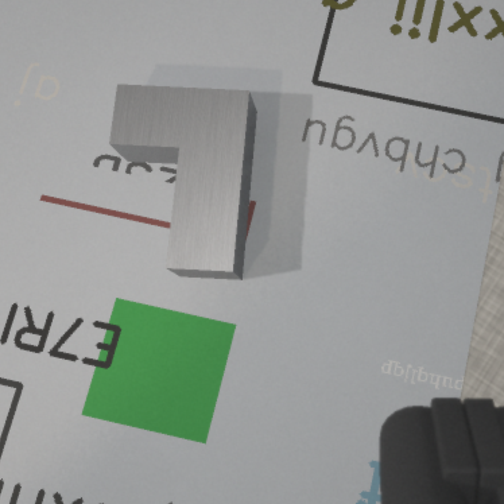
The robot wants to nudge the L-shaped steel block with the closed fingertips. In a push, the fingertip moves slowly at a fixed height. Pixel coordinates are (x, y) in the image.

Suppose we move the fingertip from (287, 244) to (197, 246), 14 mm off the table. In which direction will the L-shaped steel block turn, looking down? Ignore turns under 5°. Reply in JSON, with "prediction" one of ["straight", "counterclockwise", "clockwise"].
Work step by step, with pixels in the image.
In the image, it goes mostly left.
The center of mass is at (198, 168).
The push's line passes below the center of mass.
Pushing left, below the center of mass, turns it clockwise.
Answer: {"prediction": "clockwise"}
